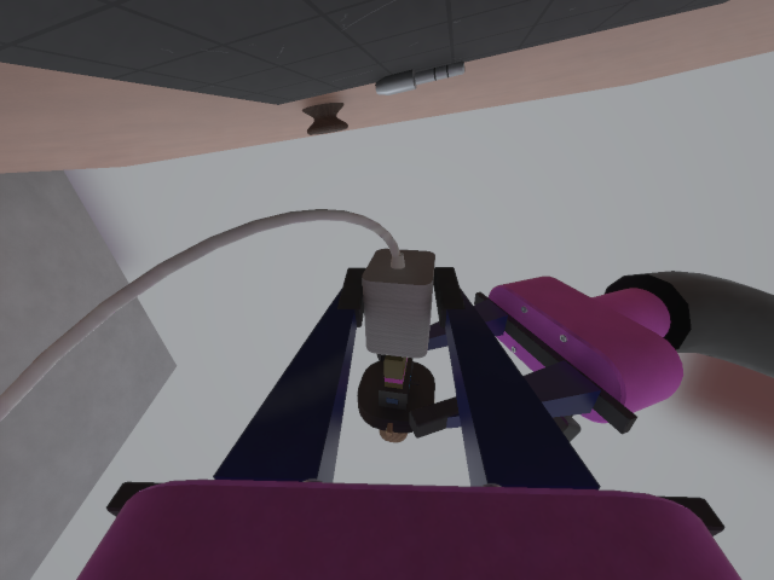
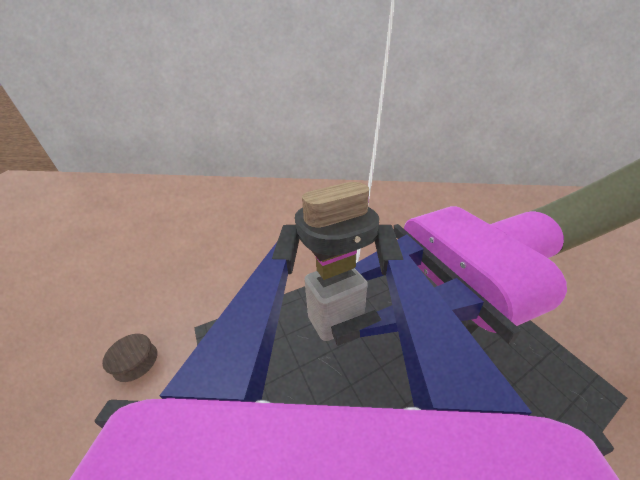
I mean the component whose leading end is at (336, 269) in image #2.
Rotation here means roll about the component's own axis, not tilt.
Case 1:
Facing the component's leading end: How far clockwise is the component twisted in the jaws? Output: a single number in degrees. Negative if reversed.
30.1

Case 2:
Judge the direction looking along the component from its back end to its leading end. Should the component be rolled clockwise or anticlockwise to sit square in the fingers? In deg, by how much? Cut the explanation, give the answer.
Clockwise, 30.1°

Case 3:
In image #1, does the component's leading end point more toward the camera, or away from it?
Toward
